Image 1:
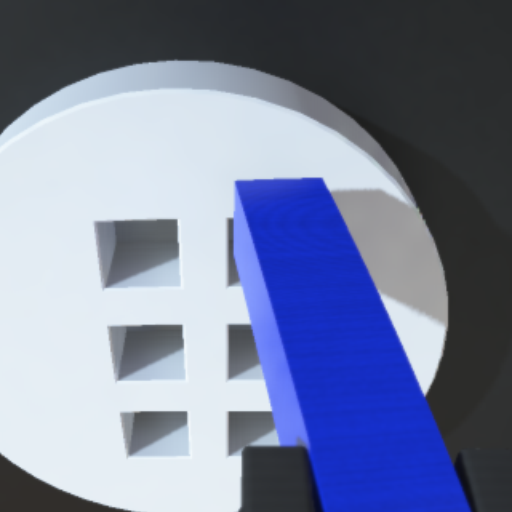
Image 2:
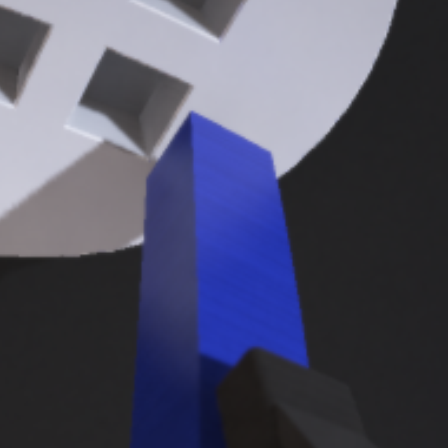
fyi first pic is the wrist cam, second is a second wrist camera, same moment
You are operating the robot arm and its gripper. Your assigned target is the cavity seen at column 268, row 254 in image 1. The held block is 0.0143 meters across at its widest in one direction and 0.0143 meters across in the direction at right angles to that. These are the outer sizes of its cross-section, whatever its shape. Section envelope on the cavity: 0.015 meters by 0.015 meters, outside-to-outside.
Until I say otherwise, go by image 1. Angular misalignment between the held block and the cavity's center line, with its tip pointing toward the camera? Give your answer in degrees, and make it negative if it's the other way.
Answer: 5
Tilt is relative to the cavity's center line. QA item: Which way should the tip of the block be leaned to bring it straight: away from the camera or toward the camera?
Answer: The tip should be leaned 5° away from the camera.
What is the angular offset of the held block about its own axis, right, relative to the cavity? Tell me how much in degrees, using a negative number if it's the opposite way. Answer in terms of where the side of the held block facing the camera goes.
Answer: 0
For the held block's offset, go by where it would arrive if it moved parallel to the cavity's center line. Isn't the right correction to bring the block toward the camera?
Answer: No
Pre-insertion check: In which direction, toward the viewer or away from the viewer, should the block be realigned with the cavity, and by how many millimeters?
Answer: Away from the viewer, 13.2 mm
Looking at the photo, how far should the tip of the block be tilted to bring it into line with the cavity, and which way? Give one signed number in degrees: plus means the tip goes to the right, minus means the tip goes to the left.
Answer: 7°
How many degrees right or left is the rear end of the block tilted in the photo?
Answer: 7° right.
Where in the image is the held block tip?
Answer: (276, 215)
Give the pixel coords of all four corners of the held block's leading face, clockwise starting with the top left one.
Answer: (234, 180), (322, 177), (315, 248), (233, 252)
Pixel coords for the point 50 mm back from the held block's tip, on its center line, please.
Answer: (353, 440)
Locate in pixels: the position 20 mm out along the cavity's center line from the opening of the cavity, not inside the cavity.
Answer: (274, 315)
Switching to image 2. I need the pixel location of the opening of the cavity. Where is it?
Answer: (128, 105)
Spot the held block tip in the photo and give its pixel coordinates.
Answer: (208, 164)
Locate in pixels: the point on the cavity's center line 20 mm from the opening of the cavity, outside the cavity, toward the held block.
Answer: (139, 157)
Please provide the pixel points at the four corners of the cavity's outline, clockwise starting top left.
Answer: (106, 49), (191, 87), (148, 159), (66, 126)
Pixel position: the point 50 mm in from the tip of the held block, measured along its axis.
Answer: (220, 405)
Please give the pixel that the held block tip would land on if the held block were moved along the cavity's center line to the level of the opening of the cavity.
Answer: (199, 139)
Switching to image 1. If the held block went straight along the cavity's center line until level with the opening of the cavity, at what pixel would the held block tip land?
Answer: (273, 191)
